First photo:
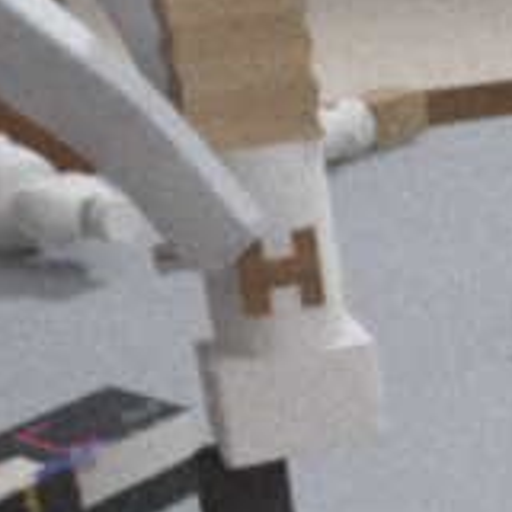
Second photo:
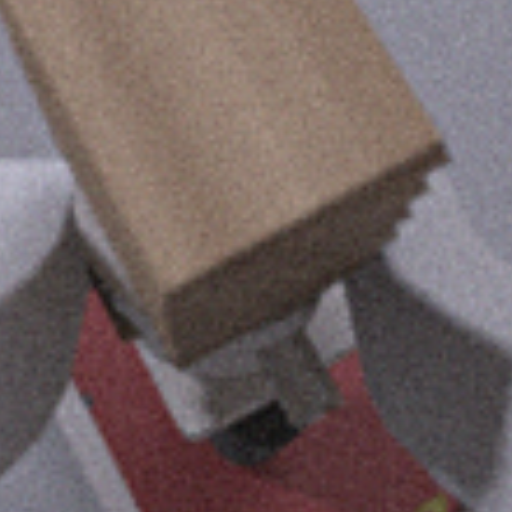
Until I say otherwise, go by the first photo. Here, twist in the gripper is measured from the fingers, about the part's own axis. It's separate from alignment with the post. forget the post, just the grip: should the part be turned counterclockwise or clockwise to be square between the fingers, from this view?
clockwise
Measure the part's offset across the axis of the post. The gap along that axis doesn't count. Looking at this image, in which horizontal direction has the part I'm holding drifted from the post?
To the right.
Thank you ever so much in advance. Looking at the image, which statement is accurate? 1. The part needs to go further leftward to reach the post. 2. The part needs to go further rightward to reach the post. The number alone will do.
1
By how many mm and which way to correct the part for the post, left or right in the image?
9.8 mm left
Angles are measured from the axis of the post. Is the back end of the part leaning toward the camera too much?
No
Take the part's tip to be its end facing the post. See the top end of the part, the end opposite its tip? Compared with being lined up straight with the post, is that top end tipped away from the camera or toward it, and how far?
Away from the camera, 3.9 degrees.
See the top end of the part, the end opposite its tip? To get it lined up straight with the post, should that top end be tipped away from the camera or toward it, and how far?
Toward the camera, 3.9 degrees.
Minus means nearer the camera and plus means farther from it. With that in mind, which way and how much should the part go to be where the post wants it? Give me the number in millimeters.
-1.0 mm
